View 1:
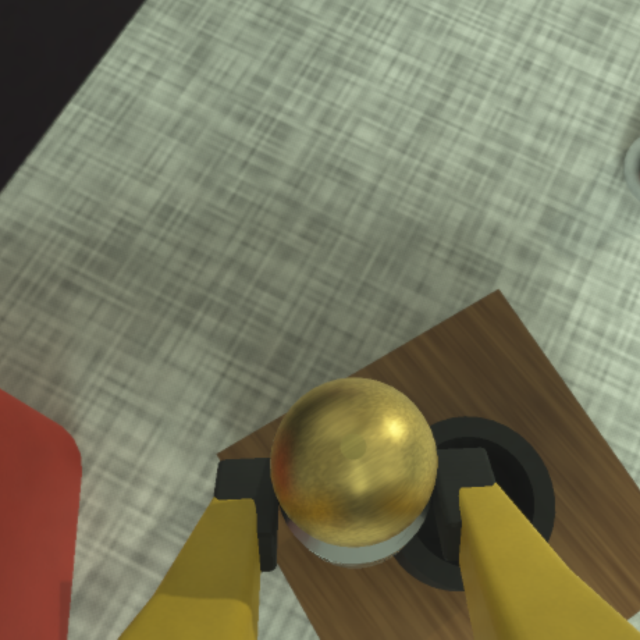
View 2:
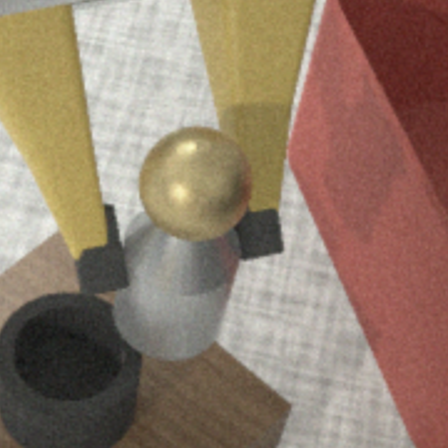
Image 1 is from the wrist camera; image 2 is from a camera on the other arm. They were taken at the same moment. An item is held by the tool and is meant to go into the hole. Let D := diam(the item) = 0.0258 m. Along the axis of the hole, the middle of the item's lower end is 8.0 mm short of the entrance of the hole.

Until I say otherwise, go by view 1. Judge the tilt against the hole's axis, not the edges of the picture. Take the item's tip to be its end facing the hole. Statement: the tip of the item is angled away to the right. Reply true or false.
true
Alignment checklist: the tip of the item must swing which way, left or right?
left
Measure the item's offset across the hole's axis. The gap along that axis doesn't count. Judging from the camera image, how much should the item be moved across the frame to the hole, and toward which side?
24.0 mm toward the right
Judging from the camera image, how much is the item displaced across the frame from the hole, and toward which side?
24.0 mm toward the left
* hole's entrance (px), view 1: (471, 500)
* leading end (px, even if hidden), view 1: (355, 499)
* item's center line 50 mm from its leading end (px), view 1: (353, 458)
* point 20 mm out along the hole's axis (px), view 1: (488, 488)
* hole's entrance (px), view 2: (68, 352)
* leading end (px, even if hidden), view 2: (167, 315)
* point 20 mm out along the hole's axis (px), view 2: (70, 306)
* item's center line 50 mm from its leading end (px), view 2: (196, 177)
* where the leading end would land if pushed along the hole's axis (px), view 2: (164, 333)
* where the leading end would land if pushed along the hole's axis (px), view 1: (355, 503)
